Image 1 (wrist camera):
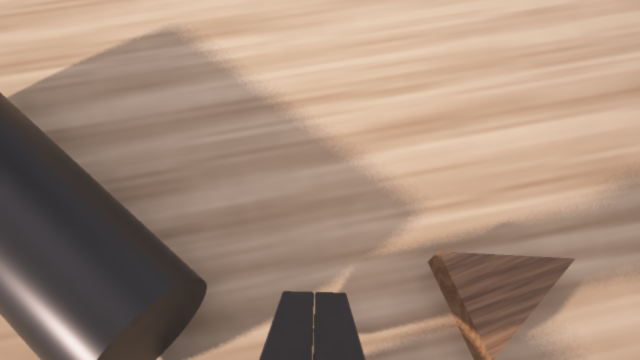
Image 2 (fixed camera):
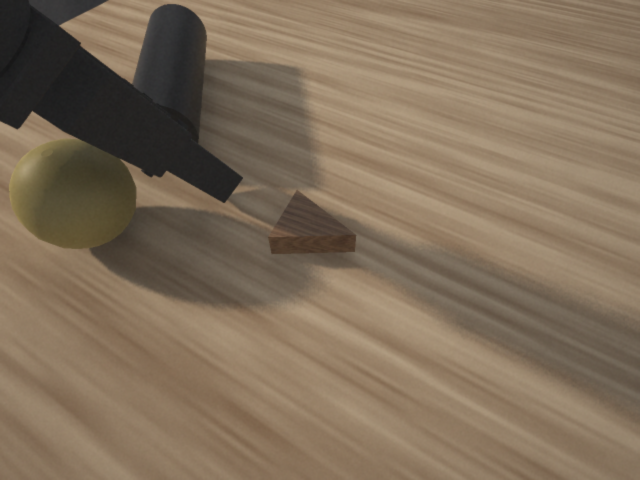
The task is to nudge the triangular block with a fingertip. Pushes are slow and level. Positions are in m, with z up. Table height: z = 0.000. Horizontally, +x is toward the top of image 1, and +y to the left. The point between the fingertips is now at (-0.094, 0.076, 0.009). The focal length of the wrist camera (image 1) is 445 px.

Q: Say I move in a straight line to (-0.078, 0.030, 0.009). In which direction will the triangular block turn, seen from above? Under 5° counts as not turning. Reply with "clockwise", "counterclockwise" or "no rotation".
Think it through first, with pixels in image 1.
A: The push goes from (313, 320) to (466, 264).
In image 1, it goes mostly right.
The center of mass is at (493, 292).
The push's line passes above the center of mass.
Pushing right, above the center of mass, turns it clockwise.
Answer: clockwise
